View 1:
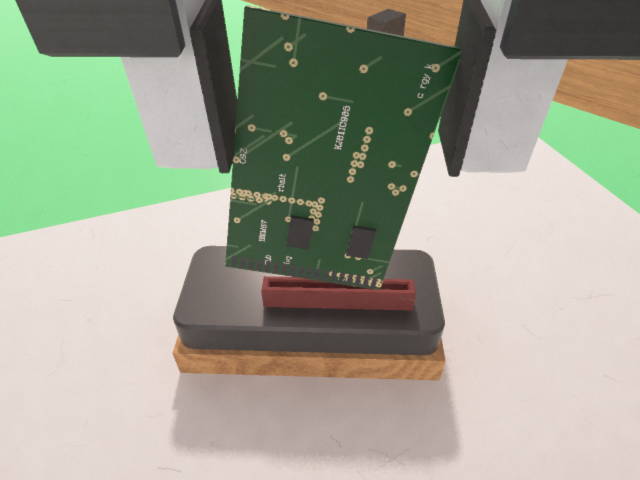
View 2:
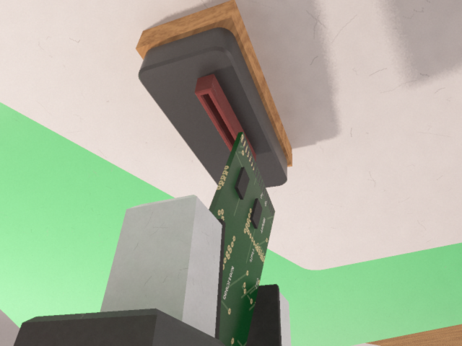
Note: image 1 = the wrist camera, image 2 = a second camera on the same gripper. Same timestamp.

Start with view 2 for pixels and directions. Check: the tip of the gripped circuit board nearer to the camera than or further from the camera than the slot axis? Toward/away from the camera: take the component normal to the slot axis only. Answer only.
Further
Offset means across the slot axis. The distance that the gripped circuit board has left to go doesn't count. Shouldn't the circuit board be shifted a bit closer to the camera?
Yes
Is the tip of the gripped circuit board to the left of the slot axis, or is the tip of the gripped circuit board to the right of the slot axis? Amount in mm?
Right, 11.6 mm
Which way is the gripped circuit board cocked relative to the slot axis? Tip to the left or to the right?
Right
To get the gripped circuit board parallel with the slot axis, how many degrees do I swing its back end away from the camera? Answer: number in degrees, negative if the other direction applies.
7.2
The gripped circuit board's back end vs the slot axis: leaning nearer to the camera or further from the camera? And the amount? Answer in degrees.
Nearer, 7.2°
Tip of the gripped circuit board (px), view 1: [303, 276]
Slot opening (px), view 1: [338, 284]
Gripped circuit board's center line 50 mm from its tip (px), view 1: [346, 74]
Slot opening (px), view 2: [228, 135]
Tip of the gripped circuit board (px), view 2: [258, 175]
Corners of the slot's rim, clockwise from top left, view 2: [202, 96], [208, 94], [249, 166], [244, 167]
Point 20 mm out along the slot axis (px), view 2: [222, 183]
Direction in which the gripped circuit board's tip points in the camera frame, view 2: [0.26, -0.71, 0.66]
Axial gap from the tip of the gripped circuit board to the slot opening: 12.7 mm
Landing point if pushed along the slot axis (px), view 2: [260, 146]
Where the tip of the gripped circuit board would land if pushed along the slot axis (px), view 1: [305, 309]
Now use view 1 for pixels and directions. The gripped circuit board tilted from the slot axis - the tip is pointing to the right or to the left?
Left
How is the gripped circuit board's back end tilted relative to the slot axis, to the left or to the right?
Right
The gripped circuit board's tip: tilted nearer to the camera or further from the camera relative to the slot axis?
Nearer
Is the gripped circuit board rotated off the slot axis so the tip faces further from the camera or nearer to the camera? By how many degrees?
Nearer, 6.0°
